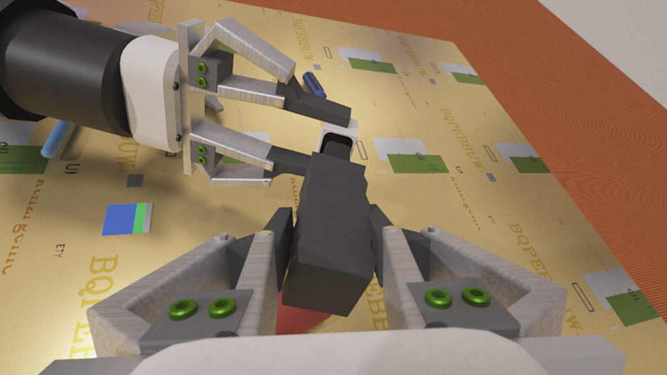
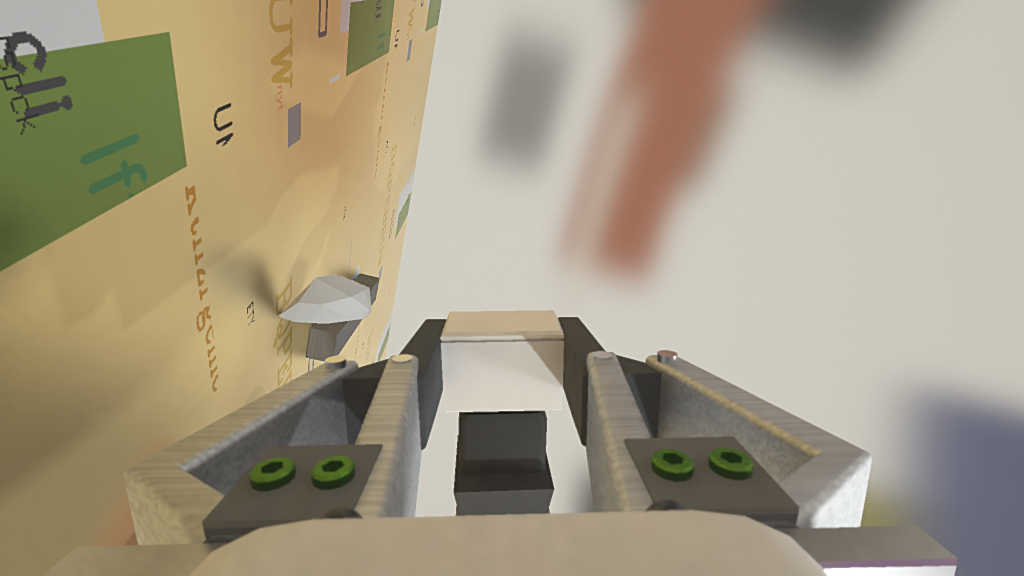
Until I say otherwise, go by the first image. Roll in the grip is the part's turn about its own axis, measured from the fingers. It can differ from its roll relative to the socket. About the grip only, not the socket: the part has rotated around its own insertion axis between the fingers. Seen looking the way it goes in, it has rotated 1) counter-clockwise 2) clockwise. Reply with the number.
2

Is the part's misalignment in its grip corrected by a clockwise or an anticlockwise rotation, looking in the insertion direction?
Anticlockwise

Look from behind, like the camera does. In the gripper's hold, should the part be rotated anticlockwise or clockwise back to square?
It should be rotated anticlockwise by 18 degrees.

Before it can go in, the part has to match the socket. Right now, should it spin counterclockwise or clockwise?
counterclockwise

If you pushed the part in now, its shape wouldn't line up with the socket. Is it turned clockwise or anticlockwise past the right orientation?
It's turned clockwise past it.
